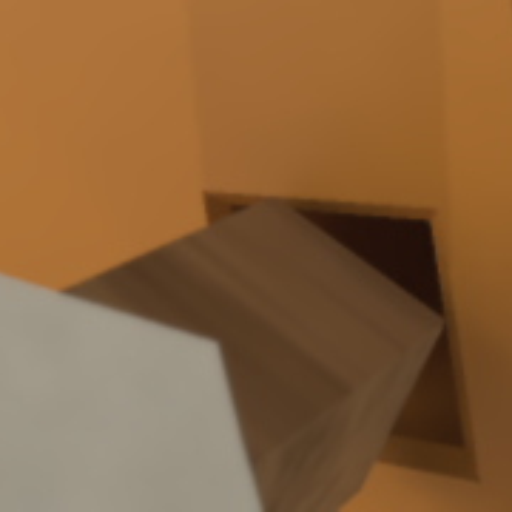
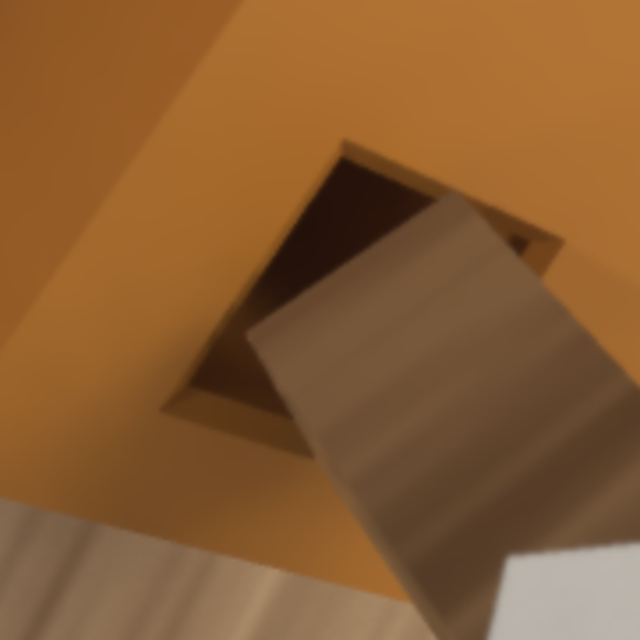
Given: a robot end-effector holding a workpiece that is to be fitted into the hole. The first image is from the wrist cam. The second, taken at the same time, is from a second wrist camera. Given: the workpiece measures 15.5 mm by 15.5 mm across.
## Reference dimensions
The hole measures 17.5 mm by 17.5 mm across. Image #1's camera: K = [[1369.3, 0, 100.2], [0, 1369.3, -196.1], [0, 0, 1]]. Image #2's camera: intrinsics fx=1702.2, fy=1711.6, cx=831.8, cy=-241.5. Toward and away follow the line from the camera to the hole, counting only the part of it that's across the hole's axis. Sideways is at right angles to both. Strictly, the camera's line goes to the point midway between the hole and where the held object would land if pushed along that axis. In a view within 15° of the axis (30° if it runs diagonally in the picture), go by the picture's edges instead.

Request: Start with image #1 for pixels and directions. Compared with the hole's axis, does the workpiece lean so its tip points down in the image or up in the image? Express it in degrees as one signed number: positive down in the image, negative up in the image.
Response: 5
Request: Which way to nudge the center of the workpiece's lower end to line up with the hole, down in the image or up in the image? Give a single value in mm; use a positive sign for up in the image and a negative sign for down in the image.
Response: -0.2
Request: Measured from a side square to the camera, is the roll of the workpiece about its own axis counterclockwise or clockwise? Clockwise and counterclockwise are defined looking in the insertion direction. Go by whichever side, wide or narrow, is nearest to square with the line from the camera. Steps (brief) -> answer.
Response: Across its tip, its midline runs from (250, 281) to (397, 395)
Square to the camera, that would run from (272, 255) to (373, 421)
So it's rolled about 26° counterclockwise
Answer: counterclockwise
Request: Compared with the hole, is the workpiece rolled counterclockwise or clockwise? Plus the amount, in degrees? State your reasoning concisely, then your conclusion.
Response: Across its tip, its midline runs from (250, 281) to (397, 395)
Matched to the hole, that would run from (243, 325) to (405, 347)
So it's rolled about 31° clockwise
Answer: clockwise, 31 degrees
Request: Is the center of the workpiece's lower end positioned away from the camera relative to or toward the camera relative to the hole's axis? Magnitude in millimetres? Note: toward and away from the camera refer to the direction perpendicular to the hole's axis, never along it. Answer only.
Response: away, 0.3 mm
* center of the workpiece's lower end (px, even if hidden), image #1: (321, 336)
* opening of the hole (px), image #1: (333, 328)
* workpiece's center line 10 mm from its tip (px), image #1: (256, 378)
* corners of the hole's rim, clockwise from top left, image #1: (220, 210), (422, 227), (457, 458), (253, 420)
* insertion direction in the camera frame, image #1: [0.59, -0.12, 0.80]
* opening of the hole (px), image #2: (375, 320)
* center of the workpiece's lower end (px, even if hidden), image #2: (385, 326)
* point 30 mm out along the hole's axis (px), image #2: (567, 603)
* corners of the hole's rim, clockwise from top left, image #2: (348, 165), (539, 251), (400, 464), (192, 397)
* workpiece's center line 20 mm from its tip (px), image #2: (535, 516)
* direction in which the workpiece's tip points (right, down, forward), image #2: [-0.63, -0.33, 0.70]
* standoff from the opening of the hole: 1.4 mm
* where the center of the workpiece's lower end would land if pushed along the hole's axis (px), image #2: (378, 316)
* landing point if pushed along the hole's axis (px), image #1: (329, 328)
